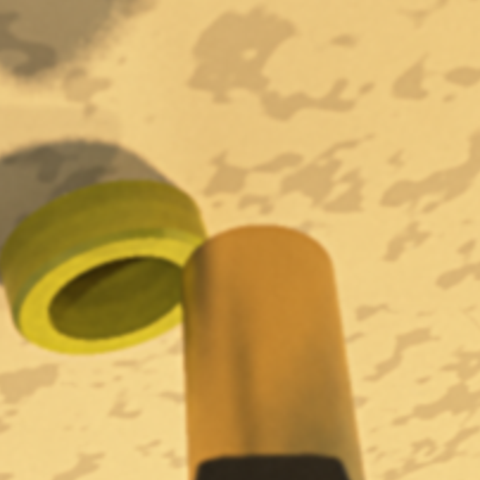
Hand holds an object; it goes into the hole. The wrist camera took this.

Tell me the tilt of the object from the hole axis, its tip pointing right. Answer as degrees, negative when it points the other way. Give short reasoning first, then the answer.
Tip at x=257, y=279
10 mm back along its center line: x=271, y=433
If it were straight, that would be at x=322, y=447
The difference has a component of 44.6 px left
At about 21.02 px/mm, that's 44.6 / 21.02 = 2.1 mm
Its tail end leans asin(2.1 / 10) = 12° that way, so its tip points right
=> 12

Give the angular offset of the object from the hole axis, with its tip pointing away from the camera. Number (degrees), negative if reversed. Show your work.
If it were straight, the object would be seen about 60° from end-on
It's seen about 46° from end-on
Its tail end leans 60 - 46 = 14° closer to the camera, so its tip points farther from the camera
=> 14

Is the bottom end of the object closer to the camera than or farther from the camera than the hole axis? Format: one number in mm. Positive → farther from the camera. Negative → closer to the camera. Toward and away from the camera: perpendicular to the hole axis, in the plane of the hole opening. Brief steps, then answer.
Tip at x=257, y=279, hole at x=118, y=299
Gap along the axis ≈ 4.9 mm
Pushed straight in, it lands at x=228, y=205
Its miss has a component of 52.1 px closer to the camera
Scale that way ≈ 9.61 px/mm
Offset = 52.1 / 9.61 = 5.4 mm
=> -5.4

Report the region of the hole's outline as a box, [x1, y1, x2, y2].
[46, 255, 187, 340]

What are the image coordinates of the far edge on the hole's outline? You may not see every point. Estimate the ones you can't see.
x=132, y=333

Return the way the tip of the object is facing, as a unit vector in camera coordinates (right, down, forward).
[0.00, -0.67, 0.75]
